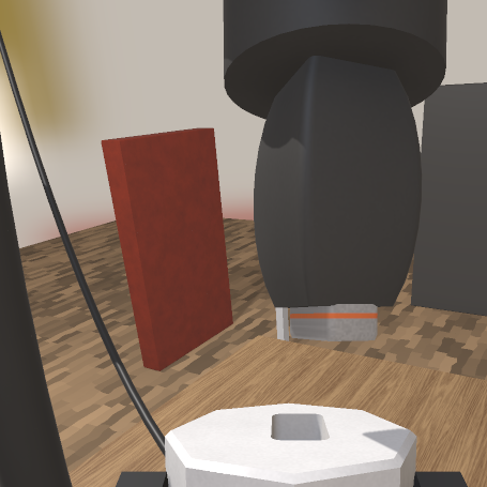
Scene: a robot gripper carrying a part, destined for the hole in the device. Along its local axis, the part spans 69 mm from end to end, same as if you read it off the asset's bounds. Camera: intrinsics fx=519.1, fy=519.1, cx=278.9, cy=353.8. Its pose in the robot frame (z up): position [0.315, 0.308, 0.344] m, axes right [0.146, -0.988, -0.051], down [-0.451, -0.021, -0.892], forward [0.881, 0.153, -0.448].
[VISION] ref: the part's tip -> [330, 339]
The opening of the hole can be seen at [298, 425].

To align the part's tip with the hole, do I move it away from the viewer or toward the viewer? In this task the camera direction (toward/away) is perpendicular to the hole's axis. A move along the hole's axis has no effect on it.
Away
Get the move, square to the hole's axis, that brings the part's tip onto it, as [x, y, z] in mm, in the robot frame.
[7.3, 7.8, -2.5]
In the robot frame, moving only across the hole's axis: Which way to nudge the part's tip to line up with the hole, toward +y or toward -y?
+y
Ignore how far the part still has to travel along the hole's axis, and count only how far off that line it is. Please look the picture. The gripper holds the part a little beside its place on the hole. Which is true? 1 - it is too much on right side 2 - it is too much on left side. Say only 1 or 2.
1
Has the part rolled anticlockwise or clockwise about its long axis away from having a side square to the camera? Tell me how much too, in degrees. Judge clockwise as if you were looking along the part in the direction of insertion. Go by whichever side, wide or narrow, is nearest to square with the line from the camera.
Anticlockwise, 26°
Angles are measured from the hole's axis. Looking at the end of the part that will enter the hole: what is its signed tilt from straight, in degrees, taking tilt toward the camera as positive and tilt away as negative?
4°
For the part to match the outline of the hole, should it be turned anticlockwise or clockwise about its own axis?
Clockwise
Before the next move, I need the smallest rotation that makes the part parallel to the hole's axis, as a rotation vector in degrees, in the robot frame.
[1, -4, 0]
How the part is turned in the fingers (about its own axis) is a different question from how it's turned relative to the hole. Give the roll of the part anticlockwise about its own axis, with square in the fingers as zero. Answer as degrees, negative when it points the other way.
21
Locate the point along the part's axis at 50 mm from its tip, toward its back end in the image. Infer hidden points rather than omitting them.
[331, 99]
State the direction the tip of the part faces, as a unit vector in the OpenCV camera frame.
[0.00, 1.00, 0.07]
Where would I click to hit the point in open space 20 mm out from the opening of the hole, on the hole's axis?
[299, 342]
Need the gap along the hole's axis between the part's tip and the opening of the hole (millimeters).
21.7 mm
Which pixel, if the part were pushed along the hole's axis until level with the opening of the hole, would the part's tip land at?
[329, 436]
